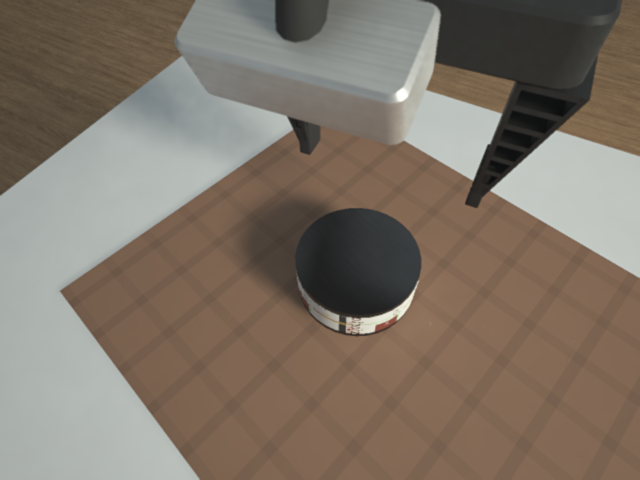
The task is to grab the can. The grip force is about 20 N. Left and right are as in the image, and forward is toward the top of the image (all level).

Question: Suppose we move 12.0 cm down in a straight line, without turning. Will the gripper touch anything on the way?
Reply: Yes
